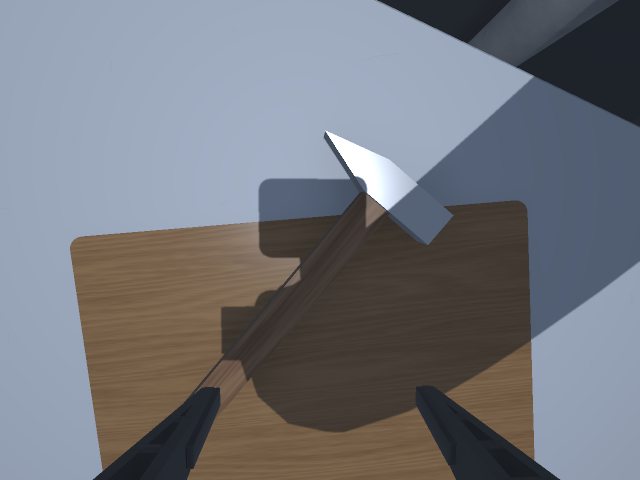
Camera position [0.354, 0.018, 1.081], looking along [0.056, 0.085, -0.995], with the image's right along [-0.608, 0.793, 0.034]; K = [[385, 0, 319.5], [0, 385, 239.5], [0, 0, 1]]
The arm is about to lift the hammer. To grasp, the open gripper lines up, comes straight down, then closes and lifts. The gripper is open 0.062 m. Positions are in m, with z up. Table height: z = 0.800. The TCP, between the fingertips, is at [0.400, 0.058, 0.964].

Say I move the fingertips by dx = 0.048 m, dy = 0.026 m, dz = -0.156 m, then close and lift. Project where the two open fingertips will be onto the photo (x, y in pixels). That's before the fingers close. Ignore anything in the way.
[258, 360] and [343, 359]

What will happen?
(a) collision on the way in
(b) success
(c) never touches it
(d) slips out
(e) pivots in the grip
a
